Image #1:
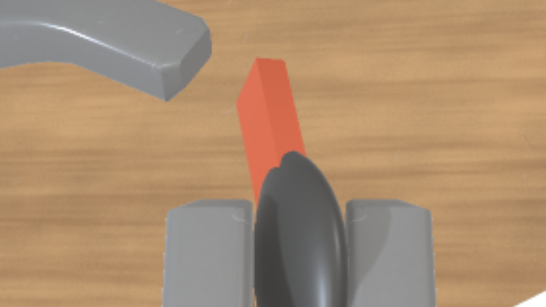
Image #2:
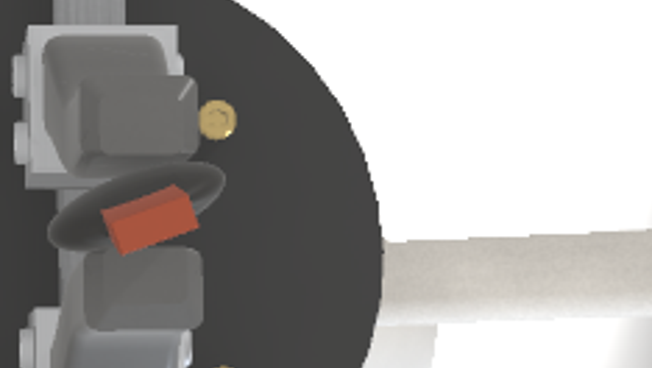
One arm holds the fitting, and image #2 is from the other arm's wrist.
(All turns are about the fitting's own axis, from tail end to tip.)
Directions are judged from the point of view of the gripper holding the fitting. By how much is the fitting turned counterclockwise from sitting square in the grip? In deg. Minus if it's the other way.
-18.9

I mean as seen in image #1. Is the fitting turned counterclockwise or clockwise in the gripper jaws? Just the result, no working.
Clockwise

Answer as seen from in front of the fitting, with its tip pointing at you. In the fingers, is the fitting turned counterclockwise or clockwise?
Counterclockwise
